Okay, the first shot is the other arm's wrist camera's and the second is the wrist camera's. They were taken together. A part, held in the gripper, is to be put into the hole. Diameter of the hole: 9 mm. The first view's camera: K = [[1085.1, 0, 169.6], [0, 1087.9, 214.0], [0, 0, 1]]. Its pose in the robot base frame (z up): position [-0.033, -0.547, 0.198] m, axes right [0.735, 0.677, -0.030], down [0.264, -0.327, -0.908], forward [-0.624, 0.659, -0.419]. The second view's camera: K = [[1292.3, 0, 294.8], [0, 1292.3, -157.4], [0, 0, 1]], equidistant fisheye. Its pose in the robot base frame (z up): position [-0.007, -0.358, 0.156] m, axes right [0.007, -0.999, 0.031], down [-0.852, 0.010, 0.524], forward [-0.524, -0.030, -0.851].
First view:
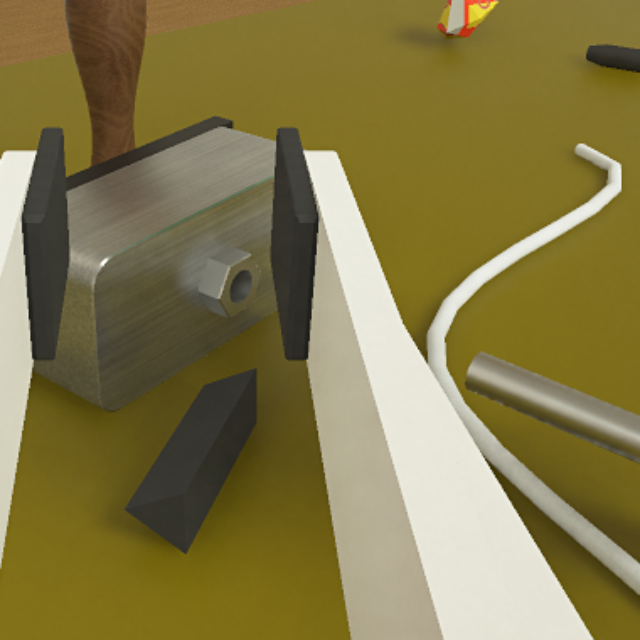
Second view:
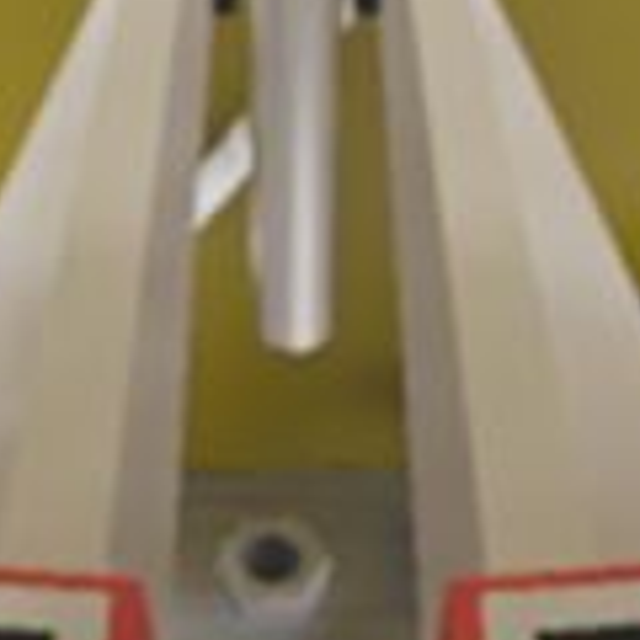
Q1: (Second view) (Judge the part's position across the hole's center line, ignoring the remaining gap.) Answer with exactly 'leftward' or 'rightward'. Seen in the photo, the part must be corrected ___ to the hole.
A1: leftward
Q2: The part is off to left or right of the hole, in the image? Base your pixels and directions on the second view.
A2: Right
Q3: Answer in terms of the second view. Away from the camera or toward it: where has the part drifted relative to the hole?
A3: Toward it
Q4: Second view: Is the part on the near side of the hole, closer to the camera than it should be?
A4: Yes
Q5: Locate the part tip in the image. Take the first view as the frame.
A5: (475, 370)
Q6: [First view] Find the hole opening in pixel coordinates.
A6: (241, 286)
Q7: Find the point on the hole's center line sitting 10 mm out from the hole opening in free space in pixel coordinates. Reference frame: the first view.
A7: (272, 298)
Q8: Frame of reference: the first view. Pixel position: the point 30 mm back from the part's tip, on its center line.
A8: (615, 429)
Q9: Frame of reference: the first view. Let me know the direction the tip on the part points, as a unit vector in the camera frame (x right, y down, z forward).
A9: [-0.74, -0.29, 0.61]
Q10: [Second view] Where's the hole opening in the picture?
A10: (271, 559)
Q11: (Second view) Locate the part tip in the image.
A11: (295, 318)
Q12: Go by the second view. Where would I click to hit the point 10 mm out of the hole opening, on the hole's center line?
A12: (270, 529)
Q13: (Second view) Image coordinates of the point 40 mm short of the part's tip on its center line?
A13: (295, 27)
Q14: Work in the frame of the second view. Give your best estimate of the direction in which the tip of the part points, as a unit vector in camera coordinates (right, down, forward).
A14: [0.00, 0.87, 0.49]
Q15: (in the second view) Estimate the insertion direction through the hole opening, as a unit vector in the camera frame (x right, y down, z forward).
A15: [-0.01, 0.85, 0.52]
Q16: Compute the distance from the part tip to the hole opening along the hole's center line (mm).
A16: 67 mm
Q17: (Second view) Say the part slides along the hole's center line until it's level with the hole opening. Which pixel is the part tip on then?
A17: (292, 582)
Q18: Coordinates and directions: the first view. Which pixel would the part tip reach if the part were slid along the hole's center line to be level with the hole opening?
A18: (233, 276)
